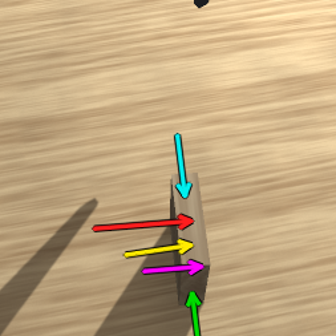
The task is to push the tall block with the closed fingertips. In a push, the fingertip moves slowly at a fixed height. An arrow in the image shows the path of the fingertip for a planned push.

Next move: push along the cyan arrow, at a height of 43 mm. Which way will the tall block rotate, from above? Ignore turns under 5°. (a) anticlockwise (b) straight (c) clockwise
b
